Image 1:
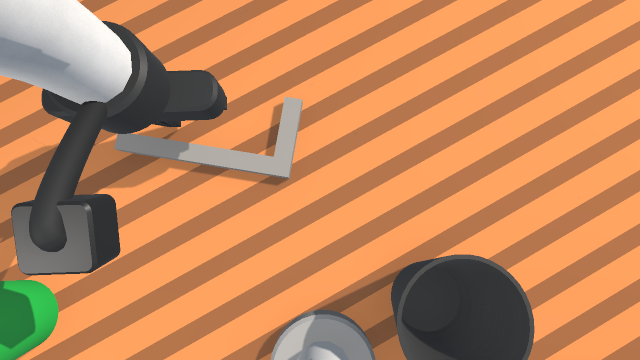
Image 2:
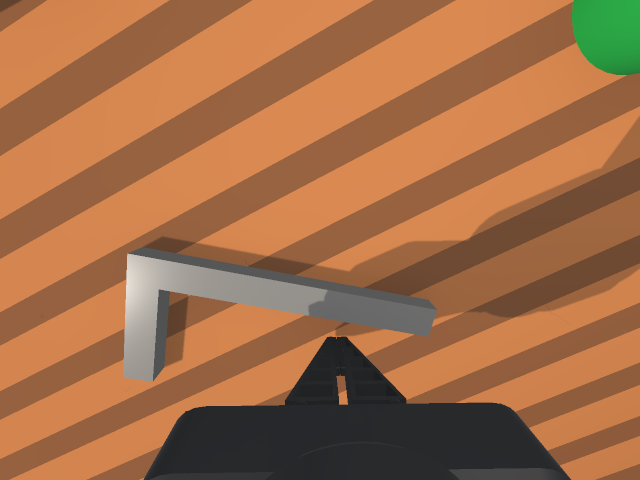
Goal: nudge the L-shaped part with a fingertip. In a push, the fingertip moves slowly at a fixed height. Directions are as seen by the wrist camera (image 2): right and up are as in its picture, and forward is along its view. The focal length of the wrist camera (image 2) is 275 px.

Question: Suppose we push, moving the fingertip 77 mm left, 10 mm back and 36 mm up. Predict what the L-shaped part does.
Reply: It slides along with almost no turn.
